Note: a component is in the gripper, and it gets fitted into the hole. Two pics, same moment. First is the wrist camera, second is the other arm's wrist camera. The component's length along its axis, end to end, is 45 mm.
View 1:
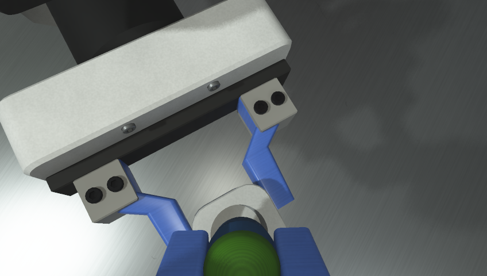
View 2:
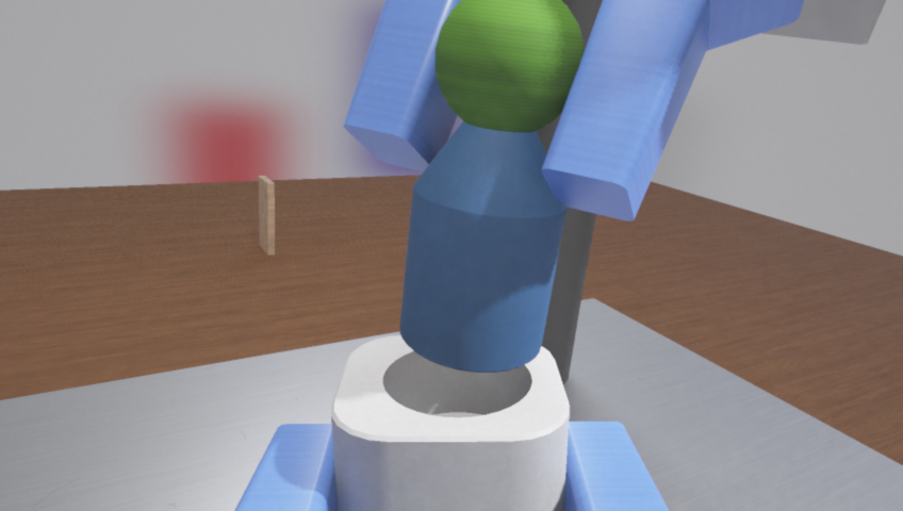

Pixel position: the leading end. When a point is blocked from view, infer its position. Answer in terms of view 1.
[241, 246]
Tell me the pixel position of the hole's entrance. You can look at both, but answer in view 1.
[239, 234]
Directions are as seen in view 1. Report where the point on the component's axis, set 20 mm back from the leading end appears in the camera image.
[241, 257]
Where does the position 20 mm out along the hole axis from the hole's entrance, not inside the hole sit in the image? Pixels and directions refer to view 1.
[248, 239]
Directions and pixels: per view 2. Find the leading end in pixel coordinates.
[469, 337]
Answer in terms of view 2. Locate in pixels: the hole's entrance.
[457, 376]
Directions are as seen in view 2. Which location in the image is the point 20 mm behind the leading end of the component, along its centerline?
[489, 197]
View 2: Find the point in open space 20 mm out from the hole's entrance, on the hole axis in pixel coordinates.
[457, 234]
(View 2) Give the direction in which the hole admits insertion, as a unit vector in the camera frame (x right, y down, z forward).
[0.00, 0.95, 0.31]
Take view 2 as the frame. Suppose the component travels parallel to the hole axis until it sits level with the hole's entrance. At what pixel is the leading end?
[469, 365]
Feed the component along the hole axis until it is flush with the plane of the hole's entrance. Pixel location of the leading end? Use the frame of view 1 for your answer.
[239, 245]
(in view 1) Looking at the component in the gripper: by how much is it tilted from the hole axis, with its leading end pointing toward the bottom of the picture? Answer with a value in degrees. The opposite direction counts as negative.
-1
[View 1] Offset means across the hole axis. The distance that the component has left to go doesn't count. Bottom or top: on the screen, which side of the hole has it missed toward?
bottom
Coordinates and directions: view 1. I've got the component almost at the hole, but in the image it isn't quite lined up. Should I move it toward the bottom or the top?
top
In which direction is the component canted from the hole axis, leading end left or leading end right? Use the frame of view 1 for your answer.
right
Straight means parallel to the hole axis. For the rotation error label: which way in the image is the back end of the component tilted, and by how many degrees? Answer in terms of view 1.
Left, 7°
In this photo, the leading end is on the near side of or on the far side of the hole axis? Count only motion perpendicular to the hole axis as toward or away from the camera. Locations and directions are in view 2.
far side
